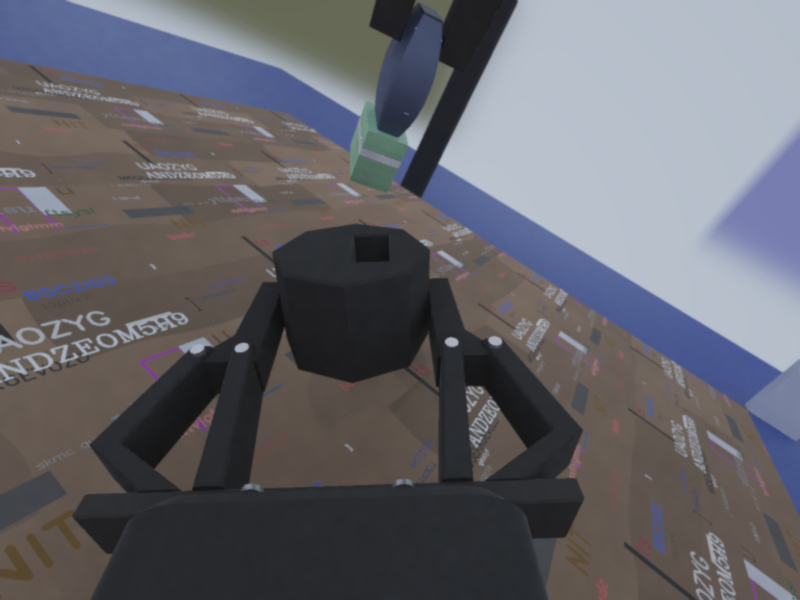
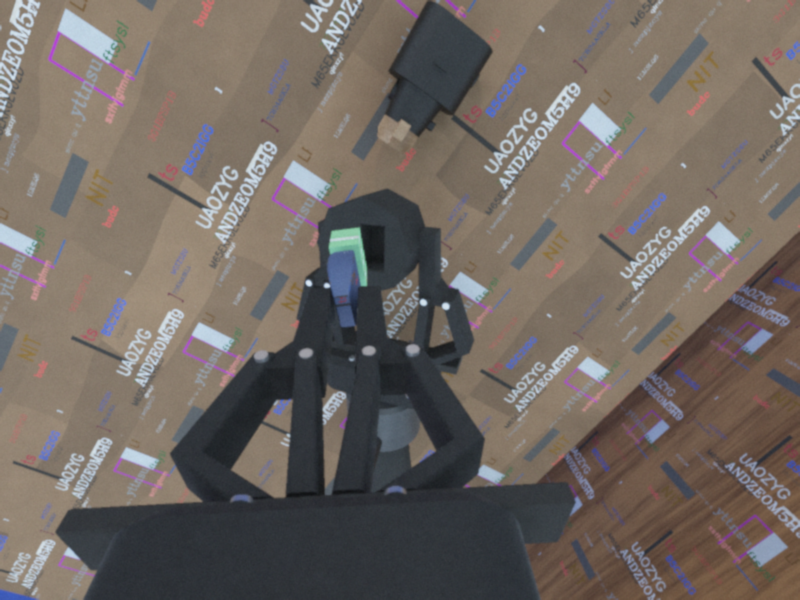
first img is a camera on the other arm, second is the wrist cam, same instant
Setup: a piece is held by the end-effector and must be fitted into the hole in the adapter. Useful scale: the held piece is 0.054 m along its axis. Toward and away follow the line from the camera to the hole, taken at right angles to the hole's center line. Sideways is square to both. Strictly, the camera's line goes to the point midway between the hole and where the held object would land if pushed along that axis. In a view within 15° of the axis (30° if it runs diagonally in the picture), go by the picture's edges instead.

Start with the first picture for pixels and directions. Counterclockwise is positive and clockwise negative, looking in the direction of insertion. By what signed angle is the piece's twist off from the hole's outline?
+6.2°

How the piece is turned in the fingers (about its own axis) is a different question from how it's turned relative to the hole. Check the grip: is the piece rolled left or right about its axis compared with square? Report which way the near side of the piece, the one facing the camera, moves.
right

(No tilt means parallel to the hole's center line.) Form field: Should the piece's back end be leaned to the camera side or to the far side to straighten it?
The back end should be leaned 15.4° to the far side.

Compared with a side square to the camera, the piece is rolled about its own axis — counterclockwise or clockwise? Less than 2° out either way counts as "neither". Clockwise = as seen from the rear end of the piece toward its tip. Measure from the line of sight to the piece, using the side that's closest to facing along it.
counterclockwise

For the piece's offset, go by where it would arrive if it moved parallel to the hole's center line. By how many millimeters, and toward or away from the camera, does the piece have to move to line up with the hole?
6 mm toward the camera.

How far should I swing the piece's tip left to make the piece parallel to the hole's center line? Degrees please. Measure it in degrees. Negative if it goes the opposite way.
-22.6
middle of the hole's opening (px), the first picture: [370, 247]
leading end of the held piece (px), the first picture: [367, 169]
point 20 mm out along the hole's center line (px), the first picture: [368, 197]
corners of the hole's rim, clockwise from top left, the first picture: [354, 235], [388, 234], [389, 260], [349, 261]
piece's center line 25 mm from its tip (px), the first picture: [392, 105]
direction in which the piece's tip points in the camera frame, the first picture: [-0.39, 0.68, 0.62]
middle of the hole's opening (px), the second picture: [372, 248]
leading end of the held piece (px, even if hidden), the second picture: [350, 250]
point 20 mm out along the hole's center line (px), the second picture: [357, 256]
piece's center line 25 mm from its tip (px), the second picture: [348, 275]
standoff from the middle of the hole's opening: 0.029 m
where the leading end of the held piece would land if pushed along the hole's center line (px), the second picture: [372, 239]
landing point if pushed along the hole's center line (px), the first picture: [370, 242]

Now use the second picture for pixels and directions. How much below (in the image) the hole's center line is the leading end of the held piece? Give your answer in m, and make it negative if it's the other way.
-0.005

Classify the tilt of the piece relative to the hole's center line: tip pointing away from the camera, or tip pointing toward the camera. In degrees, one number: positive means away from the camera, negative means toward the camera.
13.2

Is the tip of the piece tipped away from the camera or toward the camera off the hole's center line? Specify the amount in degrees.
away, 13.2°
